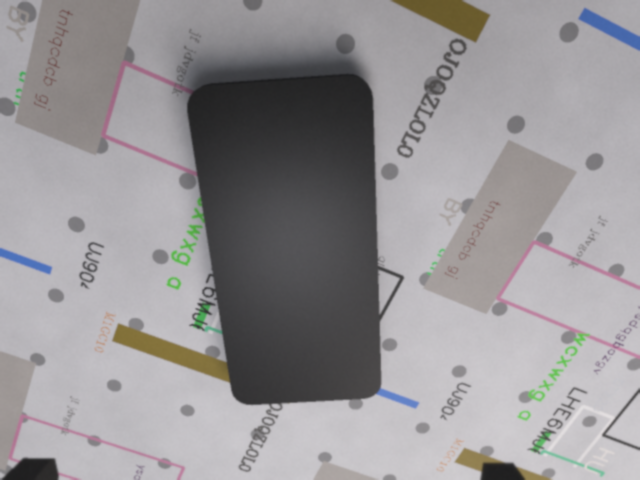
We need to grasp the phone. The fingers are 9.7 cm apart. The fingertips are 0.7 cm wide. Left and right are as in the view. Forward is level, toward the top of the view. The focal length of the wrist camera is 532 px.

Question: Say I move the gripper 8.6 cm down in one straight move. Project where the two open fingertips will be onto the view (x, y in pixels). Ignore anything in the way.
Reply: [161, 292] and [417, 295]

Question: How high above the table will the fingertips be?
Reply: 4.2 cm

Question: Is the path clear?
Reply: Yes.

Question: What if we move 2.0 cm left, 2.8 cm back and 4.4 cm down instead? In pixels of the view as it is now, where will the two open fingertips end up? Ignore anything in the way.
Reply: [74, 428] and [372, 432]

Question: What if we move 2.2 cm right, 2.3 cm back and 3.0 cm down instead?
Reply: [191, 446] and [516, 449]

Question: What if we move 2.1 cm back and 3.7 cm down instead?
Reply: [125, 425] and [439, 429]
